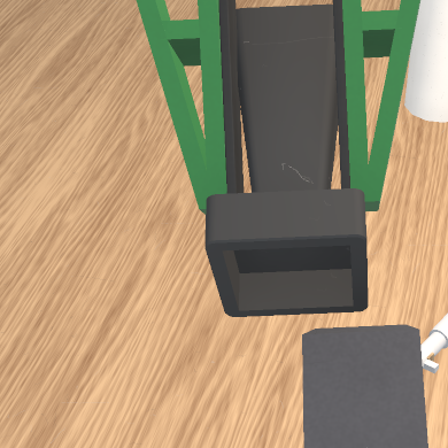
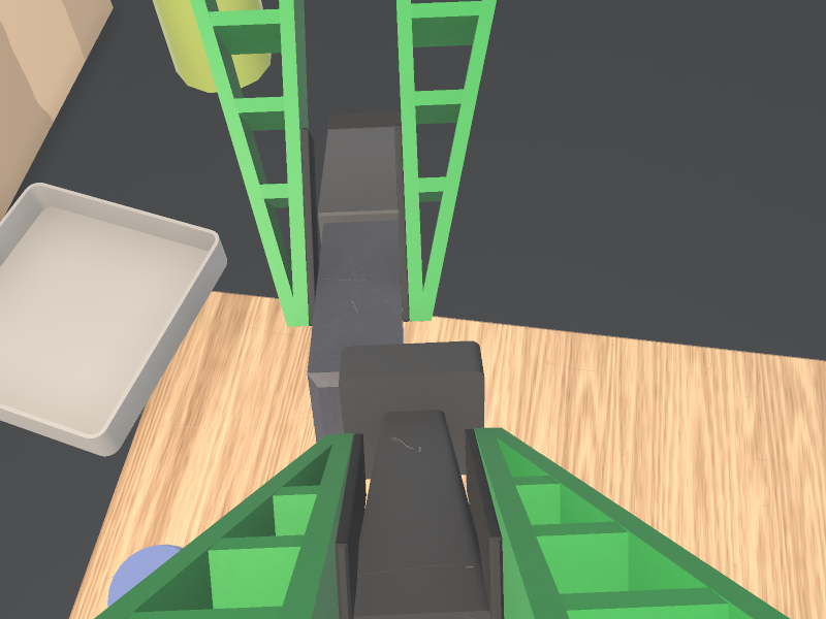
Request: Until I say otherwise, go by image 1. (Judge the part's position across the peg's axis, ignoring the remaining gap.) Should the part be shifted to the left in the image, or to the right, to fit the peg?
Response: It should be shifted to the right.
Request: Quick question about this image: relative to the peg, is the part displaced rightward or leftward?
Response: It's displaced leftward.
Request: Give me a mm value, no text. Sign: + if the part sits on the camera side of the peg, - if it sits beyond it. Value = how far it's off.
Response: 10.1
